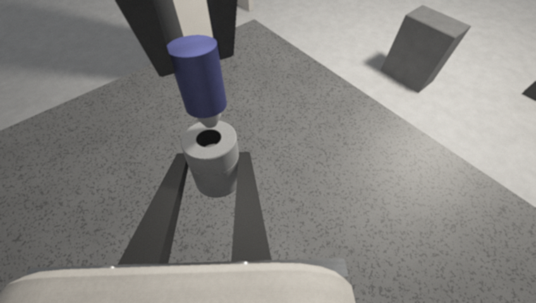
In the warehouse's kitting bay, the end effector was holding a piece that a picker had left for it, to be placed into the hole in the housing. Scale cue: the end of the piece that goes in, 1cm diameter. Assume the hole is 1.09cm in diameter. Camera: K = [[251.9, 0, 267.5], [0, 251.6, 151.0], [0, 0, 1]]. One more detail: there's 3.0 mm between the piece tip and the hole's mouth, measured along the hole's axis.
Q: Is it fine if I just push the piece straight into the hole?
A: No. Tilt the piece's back end 2 deg toward the camera, pivoting on its leading end. Move the piece 2 mm left and 5 mm toward the camera. Then slide it straight in.

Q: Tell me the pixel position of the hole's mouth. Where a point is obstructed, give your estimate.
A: (208, 137)

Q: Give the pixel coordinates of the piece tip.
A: (211, 123)

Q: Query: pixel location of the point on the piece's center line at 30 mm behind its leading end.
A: (194, 58)

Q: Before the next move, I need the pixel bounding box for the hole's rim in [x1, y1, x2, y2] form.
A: [195, 129, 221, 147]

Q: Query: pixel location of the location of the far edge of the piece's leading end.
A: (210, 119)

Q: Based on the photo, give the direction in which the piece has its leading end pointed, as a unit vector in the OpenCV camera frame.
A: [0.02, 0.68, 0.73]

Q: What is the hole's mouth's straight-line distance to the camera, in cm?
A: 11.1 cm

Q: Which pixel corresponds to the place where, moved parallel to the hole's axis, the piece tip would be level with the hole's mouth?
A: (212, 128)

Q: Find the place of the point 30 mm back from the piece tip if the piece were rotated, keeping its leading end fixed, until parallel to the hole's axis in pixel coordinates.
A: (196, 59)

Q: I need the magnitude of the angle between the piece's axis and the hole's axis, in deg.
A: 2 deg
